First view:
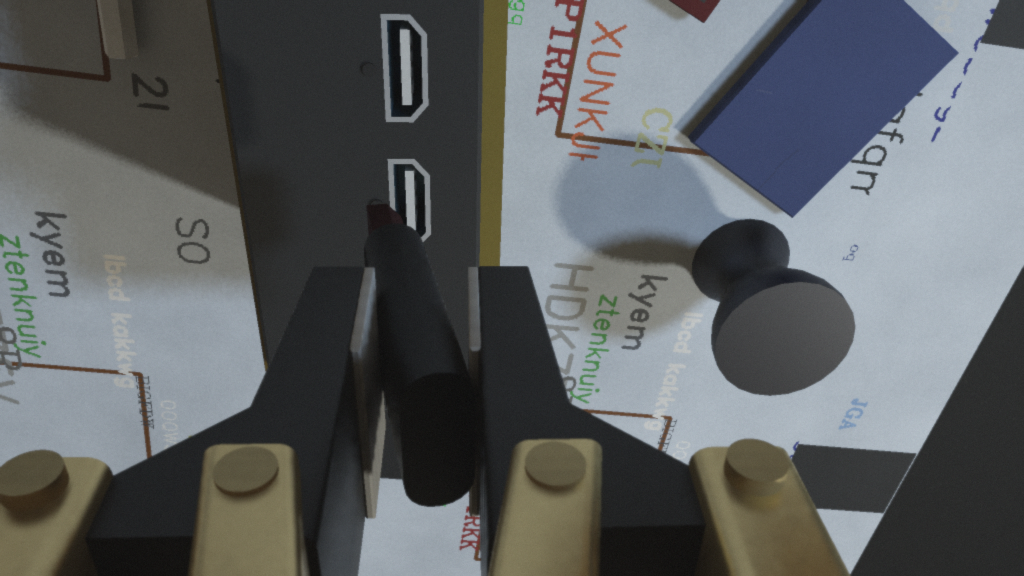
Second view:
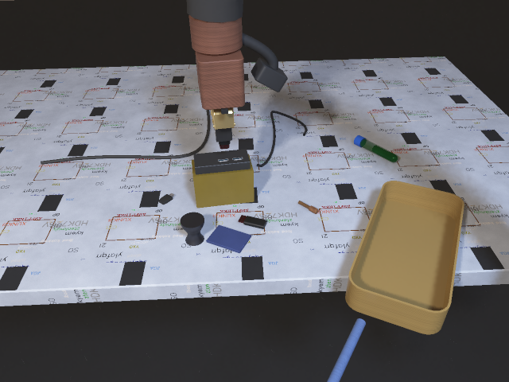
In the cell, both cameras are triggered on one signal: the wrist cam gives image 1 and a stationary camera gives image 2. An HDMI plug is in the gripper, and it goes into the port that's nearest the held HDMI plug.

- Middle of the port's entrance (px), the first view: [410, 205]
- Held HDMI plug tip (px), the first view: [386, 249]
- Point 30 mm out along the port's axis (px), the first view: [398, 310]
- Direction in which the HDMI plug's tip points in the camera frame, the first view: [-0.25, -0.51, 0.82]
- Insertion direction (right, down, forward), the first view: [-0.05, -0.54, 0.84]
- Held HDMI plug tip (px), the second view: [224, 147]
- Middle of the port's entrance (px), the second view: [223, 160]
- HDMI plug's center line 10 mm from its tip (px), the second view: [224, 142]
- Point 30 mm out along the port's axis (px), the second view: [222, 143]
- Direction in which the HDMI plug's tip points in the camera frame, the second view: [-0.04, 0.66, 0.75]
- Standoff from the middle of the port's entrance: 20.2 mm
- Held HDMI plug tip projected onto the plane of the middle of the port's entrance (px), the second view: [225, 159]
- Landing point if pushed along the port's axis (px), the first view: [395, 185]
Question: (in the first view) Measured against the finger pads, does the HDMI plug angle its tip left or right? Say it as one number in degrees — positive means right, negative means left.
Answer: -11
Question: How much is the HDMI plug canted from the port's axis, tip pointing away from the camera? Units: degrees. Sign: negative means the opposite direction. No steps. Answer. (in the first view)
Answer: 3
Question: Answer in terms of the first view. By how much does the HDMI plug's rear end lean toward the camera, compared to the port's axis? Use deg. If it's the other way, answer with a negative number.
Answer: 3
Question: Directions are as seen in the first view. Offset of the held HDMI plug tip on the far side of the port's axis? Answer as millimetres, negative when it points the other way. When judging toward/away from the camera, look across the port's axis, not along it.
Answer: -3.1
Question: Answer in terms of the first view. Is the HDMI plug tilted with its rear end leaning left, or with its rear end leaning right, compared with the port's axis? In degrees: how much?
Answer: Right, 11°
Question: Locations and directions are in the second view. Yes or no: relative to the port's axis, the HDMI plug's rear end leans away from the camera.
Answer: No
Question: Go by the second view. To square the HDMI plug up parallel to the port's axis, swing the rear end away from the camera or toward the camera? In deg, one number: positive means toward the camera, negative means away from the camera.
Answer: -11
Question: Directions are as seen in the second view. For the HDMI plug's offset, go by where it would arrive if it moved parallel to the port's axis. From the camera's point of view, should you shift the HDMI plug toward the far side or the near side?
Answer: The near side
